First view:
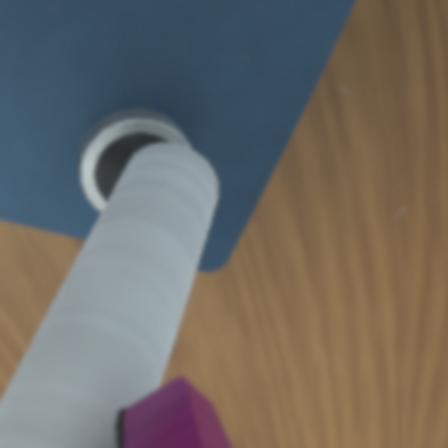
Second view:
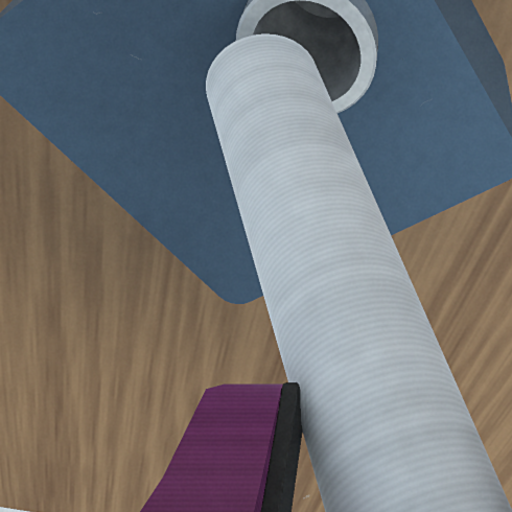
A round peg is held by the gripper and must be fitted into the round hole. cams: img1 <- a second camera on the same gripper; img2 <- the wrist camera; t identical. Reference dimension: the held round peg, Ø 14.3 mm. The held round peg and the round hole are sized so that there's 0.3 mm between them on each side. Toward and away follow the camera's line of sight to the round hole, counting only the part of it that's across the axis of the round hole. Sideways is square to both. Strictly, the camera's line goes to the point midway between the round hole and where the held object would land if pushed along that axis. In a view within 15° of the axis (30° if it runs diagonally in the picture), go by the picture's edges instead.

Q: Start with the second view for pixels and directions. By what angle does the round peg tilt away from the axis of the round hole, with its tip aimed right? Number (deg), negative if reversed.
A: -22
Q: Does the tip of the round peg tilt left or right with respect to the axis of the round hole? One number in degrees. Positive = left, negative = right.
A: 22
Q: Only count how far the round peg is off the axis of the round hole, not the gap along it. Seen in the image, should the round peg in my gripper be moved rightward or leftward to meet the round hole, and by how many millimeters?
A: Rightward, 4 mm
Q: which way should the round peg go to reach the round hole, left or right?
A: right
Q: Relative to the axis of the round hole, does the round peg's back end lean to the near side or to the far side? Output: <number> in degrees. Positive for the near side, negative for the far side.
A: -1
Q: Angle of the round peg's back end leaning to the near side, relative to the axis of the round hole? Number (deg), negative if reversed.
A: -1
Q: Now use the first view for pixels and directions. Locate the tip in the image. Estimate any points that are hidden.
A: [171, 185]
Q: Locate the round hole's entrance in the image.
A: [139, 174]
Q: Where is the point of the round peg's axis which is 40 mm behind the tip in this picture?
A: [89, 379]
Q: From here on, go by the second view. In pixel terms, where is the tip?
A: [263, 85]
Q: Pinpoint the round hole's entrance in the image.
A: [306, 55]
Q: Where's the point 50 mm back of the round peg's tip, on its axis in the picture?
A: [384, 420]
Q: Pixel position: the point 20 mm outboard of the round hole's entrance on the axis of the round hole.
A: [287, 132]
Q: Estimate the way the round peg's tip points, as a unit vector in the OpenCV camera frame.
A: [-0.33, -0.77, 0.55]
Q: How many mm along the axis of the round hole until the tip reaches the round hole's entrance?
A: 10 mm
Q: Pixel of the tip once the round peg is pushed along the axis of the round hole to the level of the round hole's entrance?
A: [274, 51]
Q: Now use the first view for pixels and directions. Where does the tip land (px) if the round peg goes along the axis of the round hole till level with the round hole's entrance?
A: [161, 160]
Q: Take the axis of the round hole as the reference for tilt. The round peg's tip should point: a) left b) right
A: a
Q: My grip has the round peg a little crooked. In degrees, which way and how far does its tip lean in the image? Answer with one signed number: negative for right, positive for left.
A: -22°
